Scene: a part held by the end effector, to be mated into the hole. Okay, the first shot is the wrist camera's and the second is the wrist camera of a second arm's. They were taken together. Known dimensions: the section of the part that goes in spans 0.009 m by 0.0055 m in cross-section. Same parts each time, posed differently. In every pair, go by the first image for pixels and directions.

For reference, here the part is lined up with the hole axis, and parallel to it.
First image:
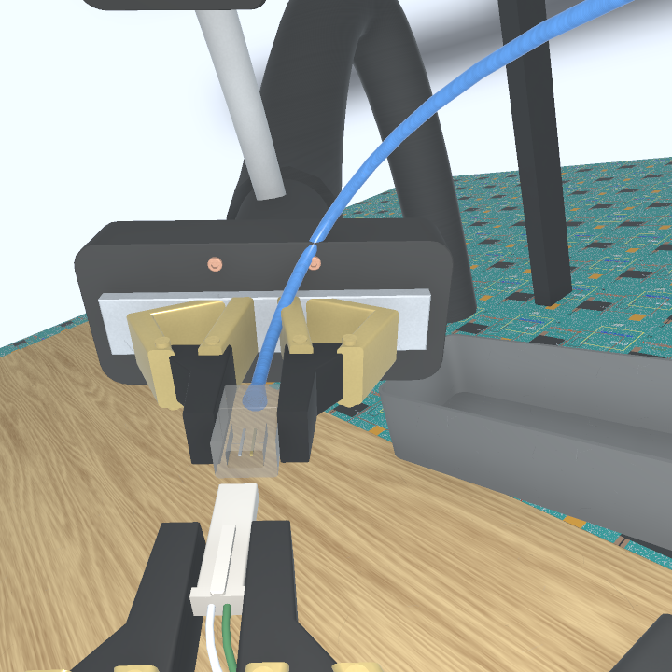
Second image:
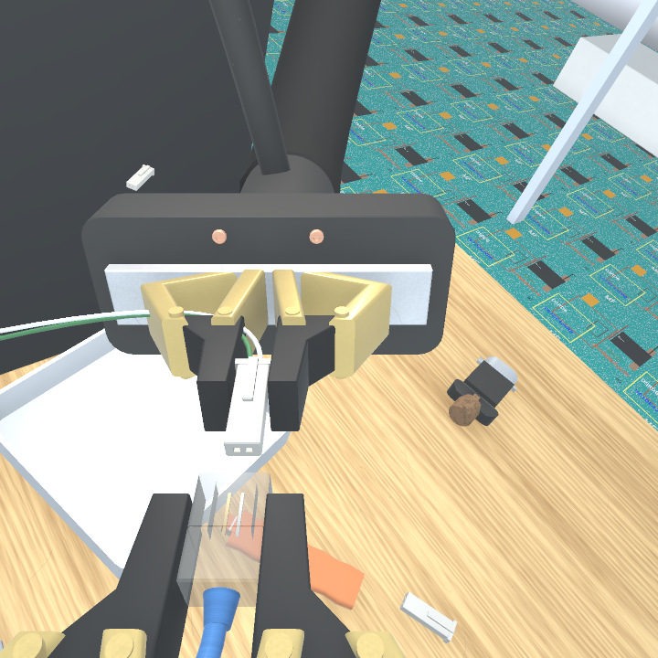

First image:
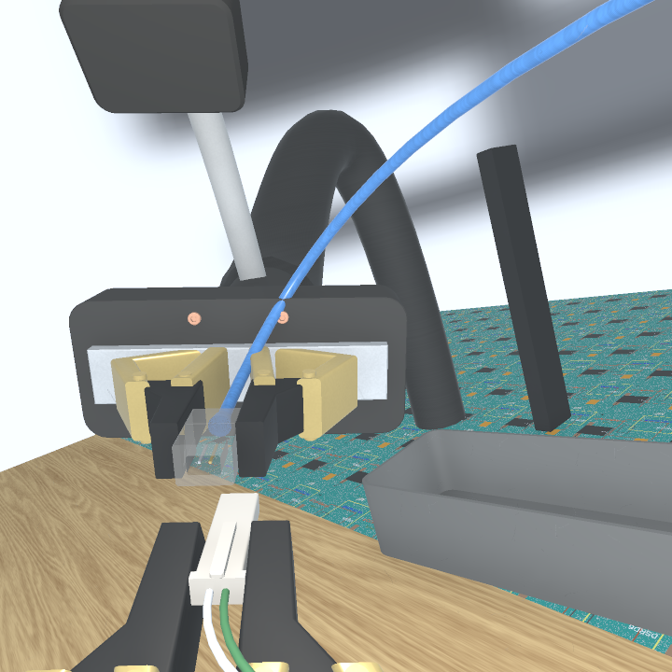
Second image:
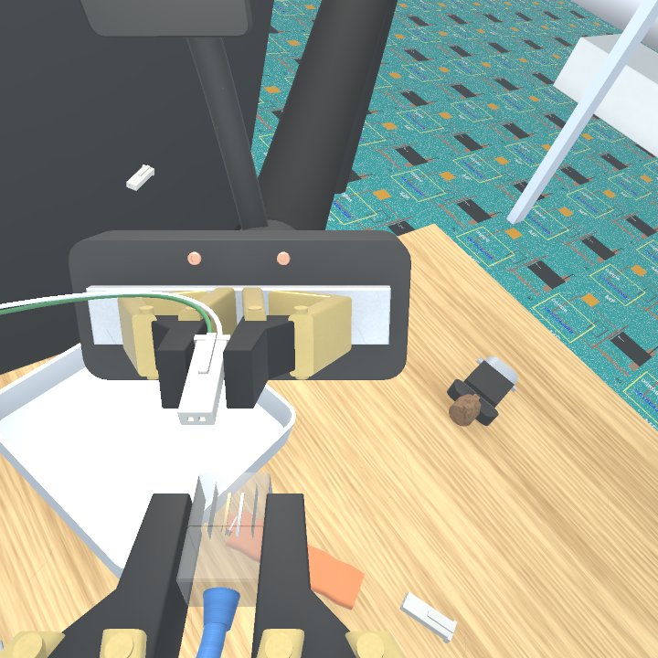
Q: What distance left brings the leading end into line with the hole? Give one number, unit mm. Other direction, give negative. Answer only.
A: 12
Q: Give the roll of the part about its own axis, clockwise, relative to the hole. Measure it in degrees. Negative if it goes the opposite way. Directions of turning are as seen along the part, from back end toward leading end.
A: 0.0
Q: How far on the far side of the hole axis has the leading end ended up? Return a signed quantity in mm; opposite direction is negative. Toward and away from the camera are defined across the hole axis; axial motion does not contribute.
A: -5
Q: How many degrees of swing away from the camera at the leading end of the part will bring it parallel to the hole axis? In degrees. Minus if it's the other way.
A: -0.2
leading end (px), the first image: (240, 502)
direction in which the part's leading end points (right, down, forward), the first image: [-0.02, -0.28, 0.96]
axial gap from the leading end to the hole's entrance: 19 mm

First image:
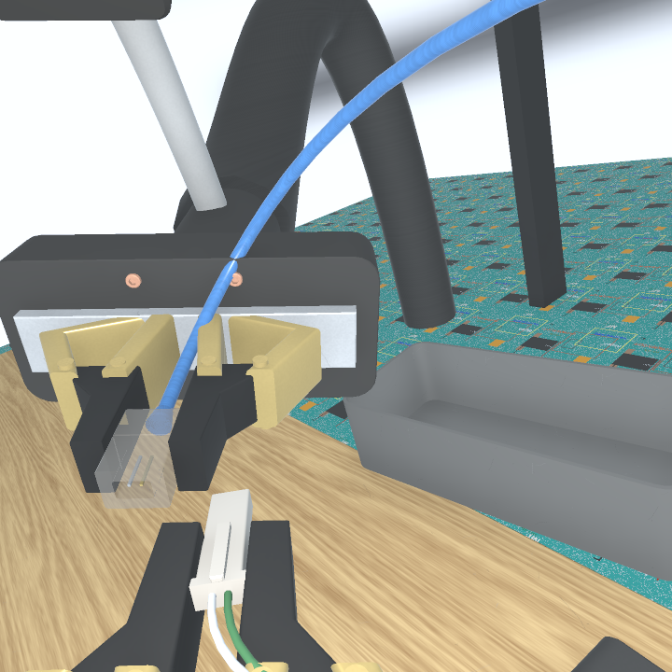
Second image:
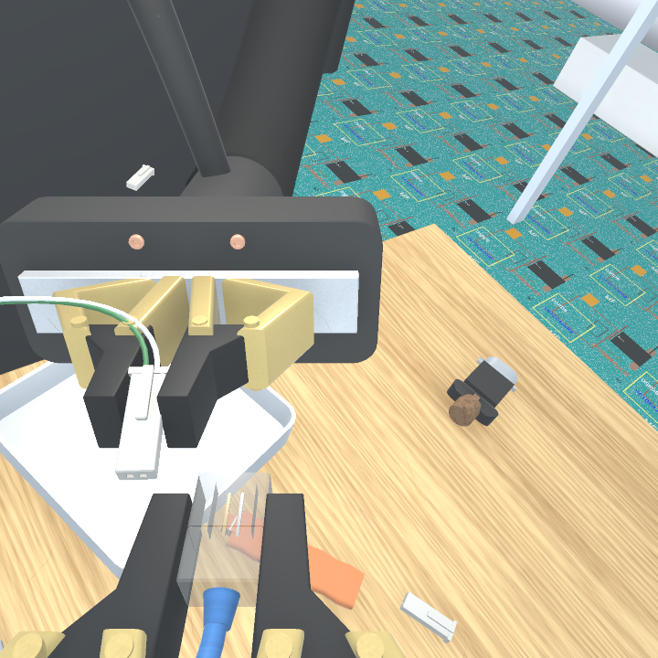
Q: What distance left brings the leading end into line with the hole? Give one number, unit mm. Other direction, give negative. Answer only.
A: 23
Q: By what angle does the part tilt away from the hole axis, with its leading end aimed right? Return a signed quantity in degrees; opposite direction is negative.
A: -0.4
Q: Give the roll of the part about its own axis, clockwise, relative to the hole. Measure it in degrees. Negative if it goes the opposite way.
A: -5.7
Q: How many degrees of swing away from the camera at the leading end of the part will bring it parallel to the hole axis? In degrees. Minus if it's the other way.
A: -12.2
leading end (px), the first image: (232, 500)
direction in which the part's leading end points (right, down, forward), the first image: [-0.10, -0.33, 0.94]
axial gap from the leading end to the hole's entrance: 4 mm

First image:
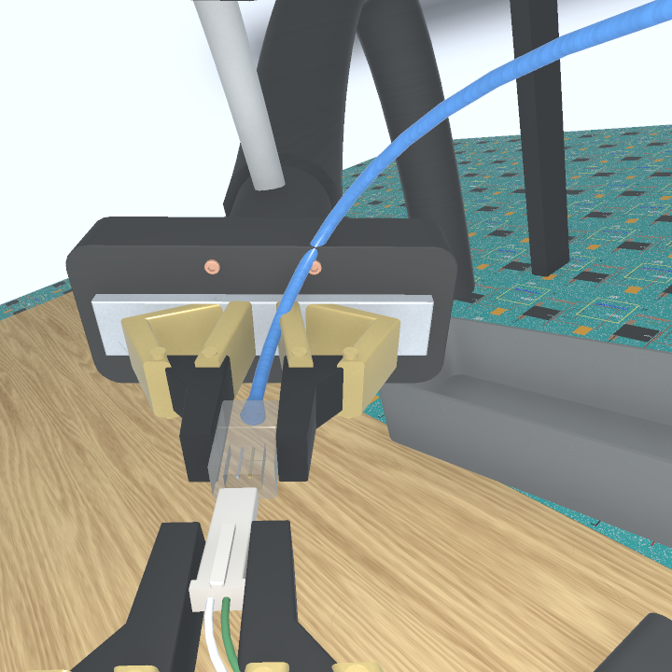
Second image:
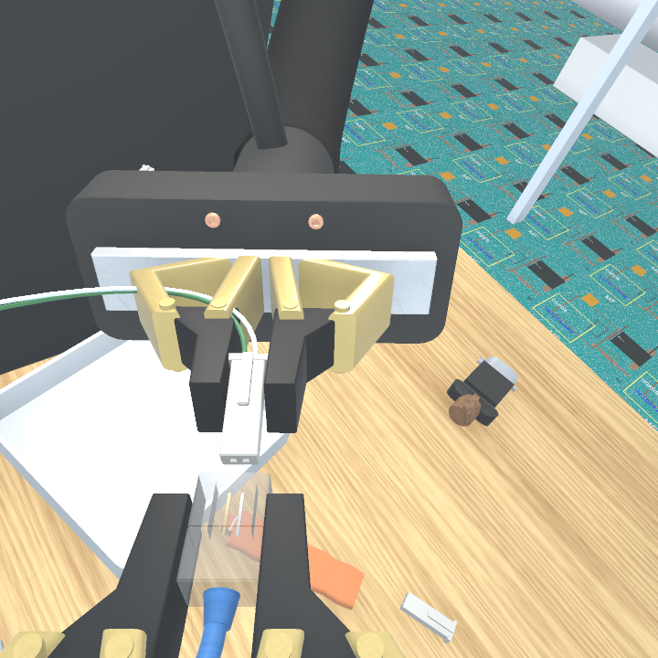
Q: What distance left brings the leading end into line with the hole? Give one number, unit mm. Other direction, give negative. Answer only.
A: 0
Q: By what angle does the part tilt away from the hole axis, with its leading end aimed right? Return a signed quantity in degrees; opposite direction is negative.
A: 1.7
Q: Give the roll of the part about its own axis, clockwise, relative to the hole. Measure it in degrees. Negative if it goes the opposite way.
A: -1.0
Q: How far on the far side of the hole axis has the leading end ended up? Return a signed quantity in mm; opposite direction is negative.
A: -2
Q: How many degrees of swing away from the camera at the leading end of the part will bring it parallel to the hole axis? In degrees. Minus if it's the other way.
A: -10.5
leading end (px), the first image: (239, 496)
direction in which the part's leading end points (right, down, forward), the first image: [-0.03, -0.41, 0.91]
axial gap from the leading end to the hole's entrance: 6 mm
